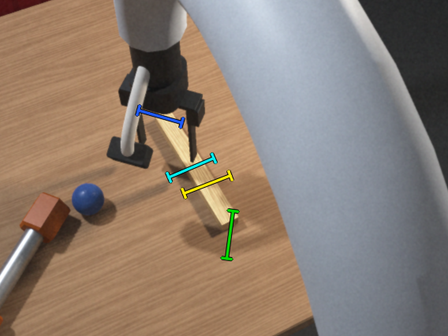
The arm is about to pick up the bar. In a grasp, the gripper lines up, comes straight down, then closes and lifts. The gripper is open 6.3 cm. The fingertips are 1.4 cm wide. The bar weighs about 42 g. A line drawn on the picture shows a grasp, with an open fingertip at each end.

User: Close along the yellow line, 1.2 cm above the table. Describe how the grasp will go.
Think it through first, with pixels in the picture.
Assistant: Open fingertips: (183, 193) and (230, 175)
Way in: clear.
The fingers overlap it by 0.4 cm from their tips.
Width at the pads: 2.3 cm
Once gripped, the pads press on it about 5° from head-on.
Weight: about 42 g
Center of mass: (194, 167), 3.3 cm horizontally from the middle of where it's gripped
The pads can hold that.
Answer: It's held firmly, and lifts cleanly.
